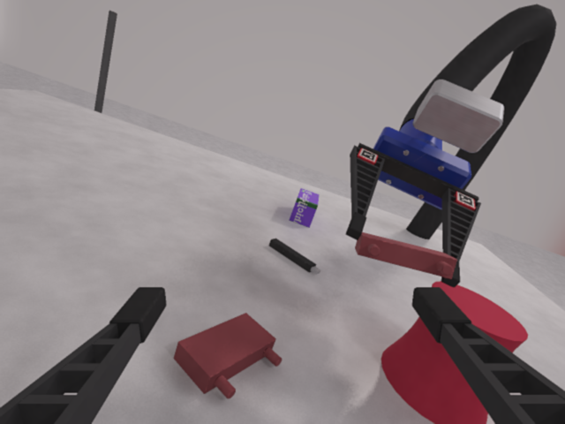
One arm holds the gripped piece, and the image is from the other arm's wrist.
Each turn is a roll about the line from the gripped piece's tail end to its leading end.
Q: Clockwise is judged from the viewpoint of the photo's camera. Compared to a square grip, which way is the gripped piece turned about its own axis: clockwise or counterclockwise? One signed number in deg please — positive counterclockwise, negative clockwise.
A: +12
